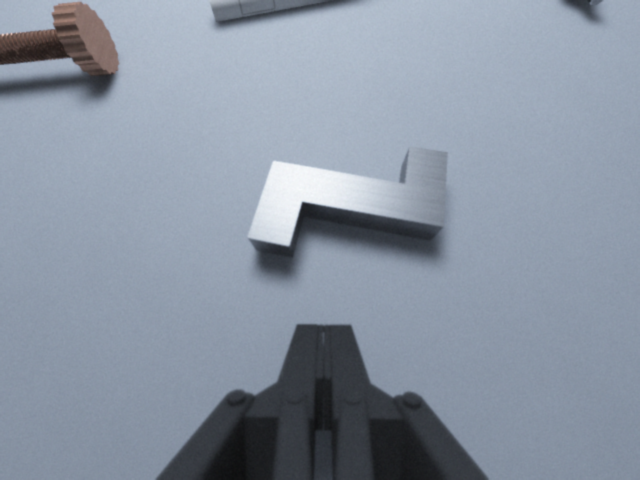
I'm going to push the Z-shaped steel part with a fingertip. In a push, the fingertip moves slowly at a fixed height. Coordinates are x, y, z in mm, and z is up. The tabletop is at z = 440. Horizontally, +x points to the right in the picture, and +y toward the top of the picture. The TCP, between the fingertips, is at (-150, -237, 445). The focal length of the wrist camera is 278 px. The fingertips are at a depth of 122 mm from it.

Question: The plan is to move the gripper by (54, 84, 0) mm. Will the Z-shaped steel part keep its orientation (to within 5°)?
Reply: No.

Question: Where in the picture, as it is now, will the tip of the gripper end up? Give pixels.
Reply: (420, 181)

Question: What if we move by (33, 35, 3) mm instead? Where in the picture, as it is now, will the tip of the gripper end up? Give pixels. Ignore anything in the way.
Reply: (393, 265)

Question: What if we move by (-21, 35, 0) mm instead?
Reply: (279, 266)

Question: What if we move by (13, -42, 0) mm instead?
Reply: (358, 462)

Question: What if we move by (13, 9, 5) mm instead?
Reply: (354, 320)

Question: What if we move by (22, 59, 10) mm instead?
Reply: (369, 213)
